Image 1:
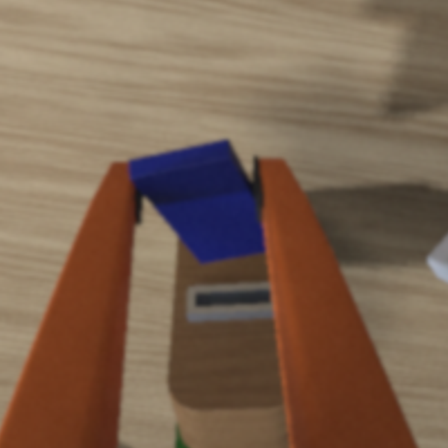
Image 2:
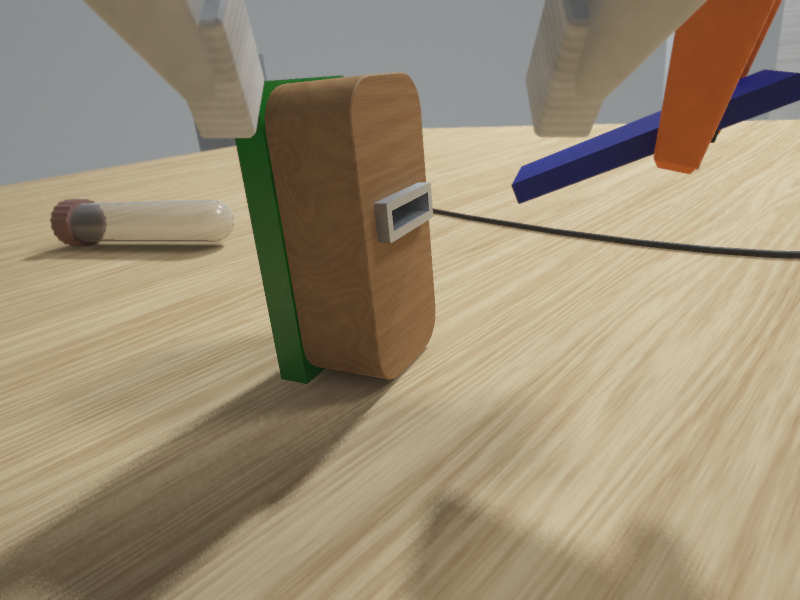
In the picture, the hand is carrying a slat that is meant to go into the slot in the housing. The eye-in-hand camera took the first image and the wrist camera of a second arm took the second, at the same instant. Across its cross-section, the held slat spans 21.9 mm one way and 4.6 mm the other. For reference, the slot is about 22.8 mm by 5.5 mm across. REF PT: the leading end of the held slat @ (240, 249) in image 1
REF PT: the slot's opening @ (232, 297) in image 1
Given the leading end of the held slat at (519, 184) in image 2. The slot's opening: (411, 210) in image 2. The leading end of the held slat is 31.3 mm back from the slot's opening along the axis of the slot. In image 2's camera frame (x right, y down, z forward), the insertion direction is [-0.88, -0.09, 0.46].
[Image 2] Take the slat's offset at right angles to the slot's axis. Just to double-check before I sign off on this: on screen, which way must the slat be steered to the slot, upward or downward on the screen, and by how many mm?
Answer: Downward, 6.8 mm
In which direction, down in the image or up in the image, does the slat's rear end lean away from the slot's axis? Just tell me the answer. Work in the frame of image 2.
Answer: up
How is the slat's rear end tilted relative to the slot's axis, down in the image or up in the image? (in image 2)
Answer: up
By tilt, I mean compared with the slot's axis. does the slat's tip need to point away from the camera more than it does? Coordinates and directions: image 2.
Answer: yes
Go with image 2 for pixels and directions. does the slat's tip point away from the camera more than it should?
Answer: no
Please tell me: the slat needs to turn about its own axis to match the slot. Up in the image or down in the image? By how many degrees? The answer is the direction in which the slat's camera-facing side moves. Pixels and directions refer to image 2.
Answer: up, 3°
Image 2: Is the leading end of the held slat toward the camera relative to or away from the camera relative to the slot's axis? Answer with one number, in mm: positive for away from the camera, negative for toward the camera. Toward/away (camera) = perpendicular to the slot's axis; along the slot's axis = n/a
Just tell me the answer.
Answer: -6.6
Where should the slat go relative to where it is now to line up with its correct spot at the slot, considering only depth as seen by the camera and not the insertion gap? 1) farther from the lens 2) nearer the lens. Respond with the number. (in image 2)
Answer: 1
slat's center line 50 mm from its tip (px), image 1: (183, 166)
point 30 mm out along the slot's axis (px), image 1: (222, 230)
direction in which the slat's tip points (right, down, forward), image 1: [0.28, 0.42, 0.86]
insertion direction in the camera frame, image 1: [0.12, 0.72, 0.69]
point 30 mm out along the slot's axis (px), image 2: (520, 212)
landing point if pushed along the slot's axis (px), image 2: (401, 185)
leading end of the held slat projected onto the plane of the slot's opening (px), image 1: (249, 319)
